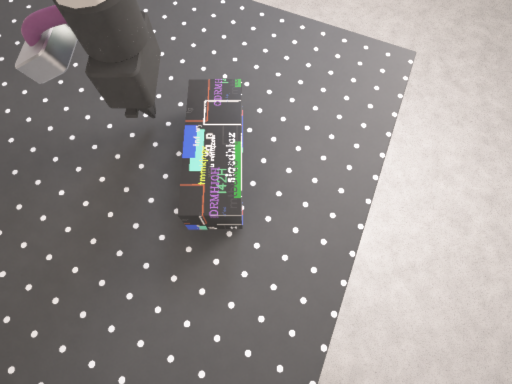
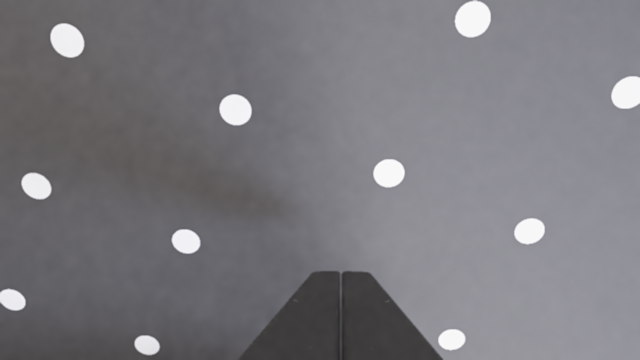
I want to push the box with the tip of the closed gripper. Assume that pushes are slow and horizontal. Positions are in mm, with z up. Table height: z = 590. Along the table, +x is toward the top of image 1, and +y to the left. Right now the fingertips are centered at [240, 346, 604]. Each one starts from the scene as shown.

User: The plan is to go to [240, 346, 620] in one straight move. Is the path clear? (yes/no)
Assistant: yes

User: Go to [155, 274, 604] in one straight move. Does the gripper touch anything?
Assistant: Yes.

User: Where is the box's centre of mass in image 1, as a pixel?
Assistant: [215, 153]

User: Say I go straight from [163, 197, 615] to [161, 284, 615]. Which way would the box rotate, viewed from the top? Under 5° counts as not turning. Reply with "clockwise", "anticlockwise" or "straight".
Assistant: clockwise

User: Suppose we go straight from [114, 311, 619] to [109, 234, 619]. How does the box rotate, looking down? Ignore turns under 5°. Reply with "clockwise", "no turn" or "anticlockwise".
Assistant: anticlockwise

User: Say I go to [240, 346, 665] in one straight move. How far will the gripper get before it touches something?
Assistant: All the way

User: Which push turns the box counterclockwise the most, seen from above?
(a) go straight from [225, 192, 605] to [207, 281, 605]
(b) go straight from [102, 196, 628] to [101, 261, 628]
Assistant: (a)

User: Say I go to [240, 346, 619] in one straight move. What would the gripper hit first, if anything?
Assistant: Nothing

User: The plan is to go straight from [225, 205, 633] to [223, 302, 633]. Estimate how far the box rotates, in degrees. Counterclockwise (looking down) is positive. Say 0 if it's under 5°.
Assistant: 39

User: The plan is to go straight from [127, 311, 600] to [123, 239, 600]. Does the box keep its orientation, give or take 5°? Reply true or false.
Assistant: false
